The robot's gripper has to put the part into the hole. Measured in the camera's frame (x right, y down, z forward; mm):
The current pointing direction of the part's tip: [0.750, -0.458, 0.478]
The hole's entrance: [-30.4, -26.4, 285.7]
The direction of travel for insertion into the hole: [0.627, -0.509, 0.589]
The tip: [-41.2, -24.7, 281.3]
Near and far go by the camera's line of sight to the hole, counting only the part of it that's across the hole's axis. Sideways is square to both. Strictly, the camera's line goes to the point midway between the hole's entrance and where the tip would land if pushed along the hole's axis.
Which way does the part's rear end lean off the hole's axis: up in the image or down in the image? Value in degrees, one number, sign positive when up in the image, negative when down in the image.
5.3
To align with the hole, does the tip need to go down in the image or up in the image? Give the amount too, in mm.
down, 5.0 mm
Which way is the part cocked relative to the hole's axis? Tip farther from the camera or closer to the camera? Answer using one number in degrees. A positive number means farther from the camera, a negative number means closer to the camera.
-8.4
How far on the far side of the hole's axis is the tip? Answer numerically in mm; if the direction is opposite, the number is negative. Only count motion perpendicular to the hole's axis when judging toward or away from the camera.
2.9
